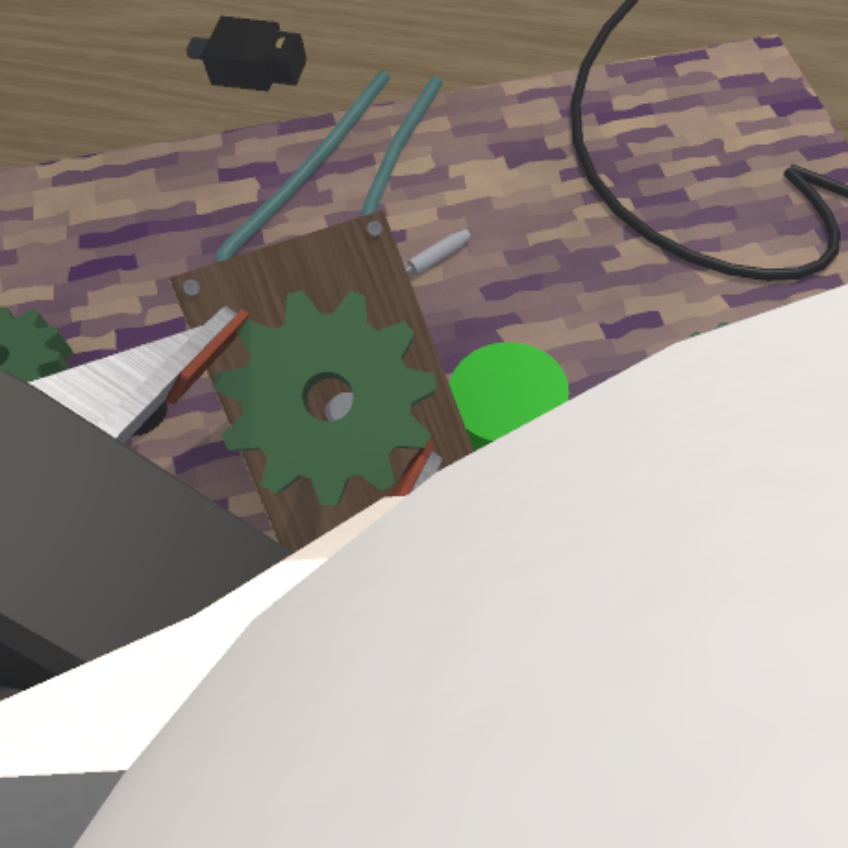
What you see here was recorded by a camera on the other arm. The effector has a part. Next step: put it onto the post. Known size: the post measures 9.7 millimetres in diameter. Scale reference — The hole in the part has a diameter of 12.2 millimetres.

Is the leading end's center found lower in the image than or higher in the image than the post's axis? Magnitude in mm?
Higher, 1 mm

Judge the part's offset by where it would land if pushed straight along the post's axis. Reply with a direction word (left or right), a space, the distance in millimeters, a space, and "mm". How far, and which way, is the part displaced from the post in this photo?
left 5 mm

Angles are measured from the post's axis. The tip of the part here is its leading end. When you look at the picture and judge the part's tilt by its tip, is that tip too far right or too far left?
The tip is too far right.

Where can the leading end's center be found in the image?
(331, 401)

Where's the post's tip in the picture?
(347, 408)

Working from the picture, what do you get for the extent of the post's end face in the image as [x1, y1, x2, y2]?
[330, 392, 364, 425]

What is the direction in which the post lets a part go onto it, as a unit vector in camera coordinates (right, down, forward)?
[-0.26, -0.05, 0.96]

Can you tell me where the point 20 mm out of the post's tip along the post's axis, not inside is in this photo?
(351, 407)

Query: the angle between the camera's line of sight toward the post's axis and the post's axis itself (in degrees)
3°

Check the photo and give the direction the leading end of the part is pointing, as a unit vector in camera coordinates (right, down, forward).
[-0.18, 0.01, 0.98]

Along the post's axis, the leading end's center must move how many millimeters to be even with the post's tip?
Can't tell exactly from nearly end-on: roughly 3 to 31 mm. A side view would settle it.

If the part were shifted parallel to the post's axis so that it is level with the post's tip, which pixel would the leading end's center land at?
(328, 404)

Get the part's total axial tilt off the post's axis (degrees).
6°
